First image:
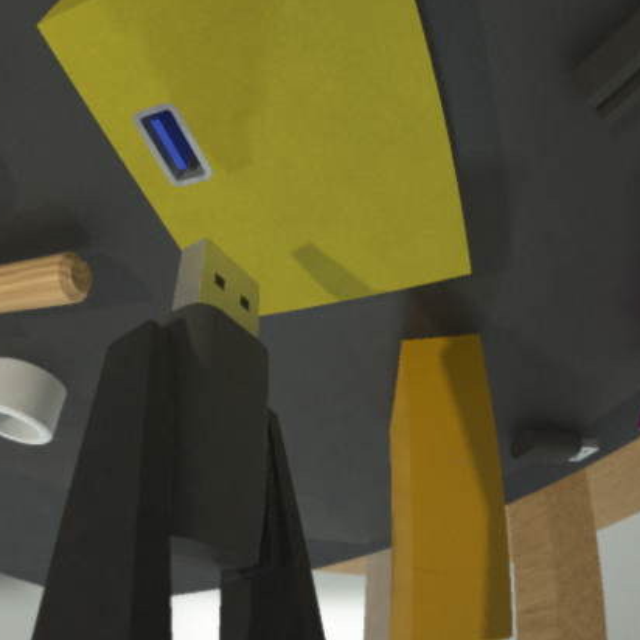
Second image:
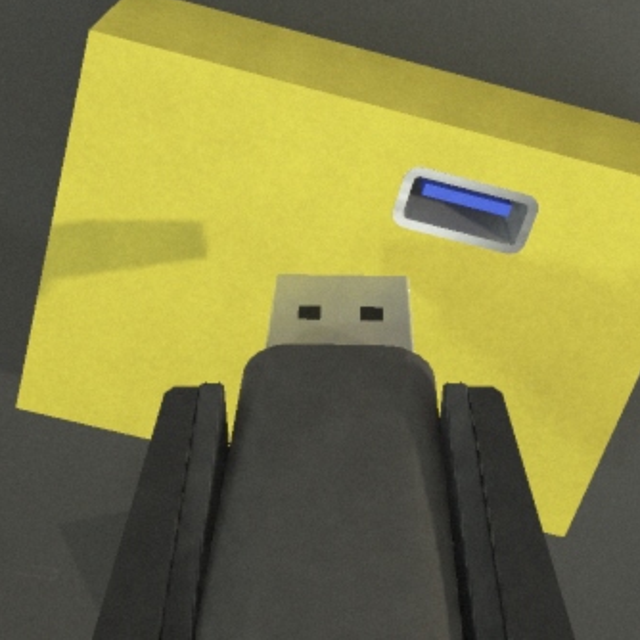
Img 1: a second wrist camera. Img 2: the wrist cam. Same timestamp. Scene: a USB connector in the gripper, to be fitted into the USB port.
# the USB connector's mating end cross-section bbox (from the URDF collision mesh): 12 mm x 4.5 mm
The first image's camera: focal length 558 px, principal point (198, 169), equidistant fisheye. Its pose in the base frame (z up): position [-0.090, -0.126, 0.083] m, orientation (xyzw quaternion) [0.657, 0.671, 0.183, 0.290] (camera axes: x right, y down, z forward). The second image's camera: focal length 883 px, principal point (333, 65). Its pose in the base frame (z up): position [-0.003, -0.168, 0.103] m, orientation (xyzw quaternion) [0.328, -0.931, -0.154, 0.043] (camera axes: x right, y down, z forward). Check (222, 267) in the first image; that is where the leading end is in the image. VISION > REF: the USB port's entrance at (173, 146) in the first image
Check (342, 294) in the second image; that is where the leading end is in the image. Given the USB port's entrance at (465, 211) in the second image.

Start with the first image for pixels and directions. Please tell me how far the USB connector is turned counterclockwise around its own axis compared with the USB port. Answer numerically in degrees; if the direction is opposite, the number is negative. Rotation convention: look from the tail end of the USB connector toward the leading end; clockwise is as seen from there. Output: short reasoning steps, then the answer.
Across its leading end, its midline runs from (209, 273) to (234, 260)
Matched to the USB port, that would run from (207, 270) to (237, 263)
So it's rolled about 15° counterclockwise
So: 15
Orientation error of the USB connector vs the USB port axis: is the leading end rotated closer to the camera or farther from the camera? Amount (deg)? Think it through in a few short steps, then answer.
Leading end at (222, 267)
30 mm back along its center line: (202, 471)
If it were straight, that would be at (186, 472)
The difference has a component of 3.7 px closer to the camera
At about 3.12 px/mm, that's 3.7 / 3.12 = 1.2 mm
Its tail end leans asin(1.2 / 30) = 2° that way, so its leading end points farther from the camera
So: 2 degrees farther
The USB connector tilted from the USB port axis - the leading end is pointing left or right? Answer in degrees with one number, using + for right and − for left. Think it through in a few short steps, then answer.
Leading end at (222, 267)
30 mm back along its center line: (202, 471)
If it were straight, that would be at (186, 472)
The difference has a component of 13.6 px right
At about 9.39 px/mm, that's 13.6 / 9.39 = 1.4 mm
Its tail end leans asin(1.4 / 30) = 3° that way, so its leading end points left
So: -3
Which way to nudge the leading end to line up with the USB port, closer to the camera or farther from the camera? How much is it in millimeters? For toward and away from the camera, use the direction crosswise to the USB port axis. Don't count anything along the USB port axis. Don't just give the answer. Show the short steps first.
The first image: leading end at (222, 267), USB port at (173, 146)
The second image: leading end at (342, 294), USB port at (465, 211)
Let g be the gap along the axis, d the offset away from the first image's camera, and s the offset to the right in the first image
s ≈ 10.6 mm
In the first image it looks 13.9 mm out along the axis: 0.62 g + 0.78 d - 0.08 s = 13.9
In the second image it looks 4.7 mm out along the axis: 0.48 g - 0.8 d + 0.36 s = 4.7
Solving: g = 14.3 mm, d = 7.5 mm
So: 7.5 mm closer
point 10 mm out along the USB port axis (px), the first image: (159, 191)
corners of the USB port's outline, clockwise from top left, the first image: (138, 118), (169, 108), (206, 174), (177, 181)
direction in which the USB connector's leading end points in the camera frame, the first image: [0.10, -0.61, 0.79]
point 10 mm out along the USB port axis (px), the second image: (478, 260)
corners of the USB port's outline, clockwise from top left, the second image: (415, 175), (529, 204), (514, 246), (401, 217)
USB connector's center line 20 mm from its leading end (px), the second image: (335, 468)
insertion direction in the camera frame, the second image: [0.02, -0.31, 0.95]
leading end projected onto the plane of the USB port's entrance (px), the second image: (343, 219)
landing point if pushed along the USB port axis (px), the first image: (232, 198)
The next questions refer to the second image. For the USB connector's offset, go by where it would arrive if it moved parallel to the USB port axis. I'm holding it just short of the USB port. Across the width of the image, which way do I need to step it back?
To the right.
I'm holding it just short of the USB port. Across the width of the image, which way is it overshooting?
To the left.
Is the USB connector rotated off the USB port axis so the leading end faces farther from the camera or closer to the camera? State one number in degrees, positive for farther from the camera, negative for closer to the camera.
-3
